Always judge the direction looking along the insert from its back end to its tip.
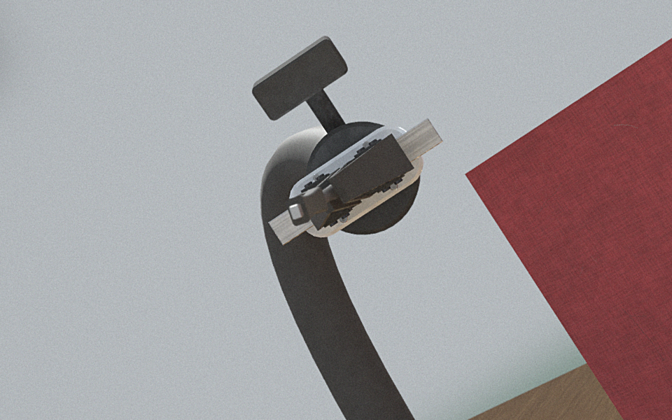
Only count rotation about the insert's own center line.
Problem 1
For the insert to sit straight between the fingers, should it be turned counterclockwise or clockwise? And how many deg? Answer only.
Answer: clockwise, 14°
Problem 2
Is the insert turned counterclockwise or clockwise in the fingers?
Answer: counterclockwise
